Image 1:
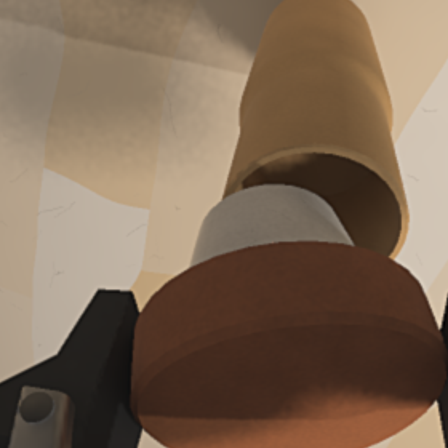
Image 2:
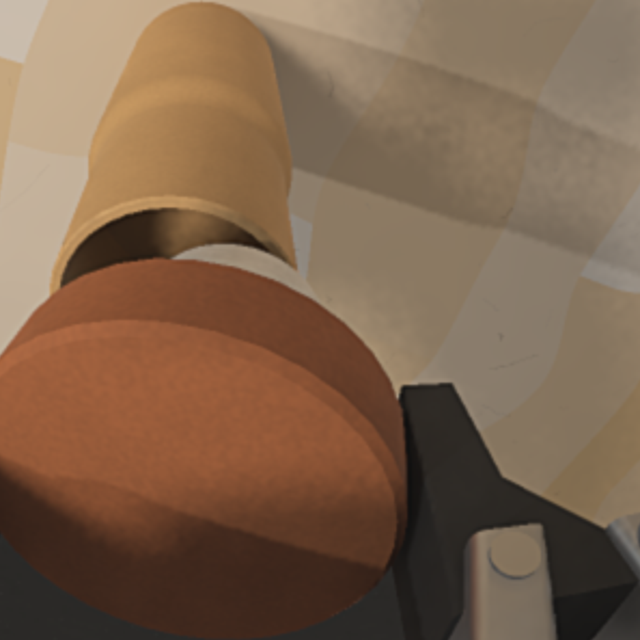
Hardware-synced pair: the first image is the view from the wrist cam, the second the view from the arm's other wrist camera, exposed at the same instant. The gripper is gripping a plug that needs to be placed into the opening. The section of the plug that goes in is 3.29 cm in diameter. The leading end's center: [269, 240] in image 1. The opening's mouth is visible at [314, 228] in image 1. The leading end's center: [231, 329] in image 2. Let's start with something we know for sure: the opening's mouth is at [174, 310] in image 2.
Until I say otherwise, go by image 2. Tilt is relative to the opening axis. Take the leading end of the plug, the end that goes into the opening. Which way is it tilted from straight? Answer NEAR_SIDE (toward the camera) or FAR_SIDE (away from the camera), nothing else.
FAR_SIDE
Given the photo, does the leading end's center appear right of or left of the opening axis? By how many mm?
right, 8.3 mm
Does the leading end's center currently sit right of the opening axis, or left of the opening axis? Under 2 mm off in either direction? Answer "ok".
right
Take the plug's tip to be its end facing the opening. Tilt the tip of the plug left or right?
Left
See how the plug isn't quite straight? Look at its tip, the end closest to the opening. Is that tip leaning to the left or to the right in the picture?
Right
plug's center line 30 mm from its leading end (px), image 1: [290, 381]
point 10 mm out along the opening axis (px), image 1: [313, 263]
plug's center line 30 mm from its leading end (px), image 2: [183, 482]
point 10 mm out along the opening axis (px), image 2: [169, 356]
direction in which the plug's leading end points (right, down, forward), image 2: [0.18, -0.41, 0.90]
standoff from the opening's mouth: 3.9 mm
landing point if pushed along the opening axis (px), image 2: [231, 312]
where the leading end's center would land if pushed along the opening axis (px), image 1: [270, 227]
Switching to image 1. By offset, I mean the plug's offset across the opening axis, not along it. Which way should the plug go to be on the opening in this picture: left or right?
right
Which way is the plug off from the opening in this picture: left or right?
left
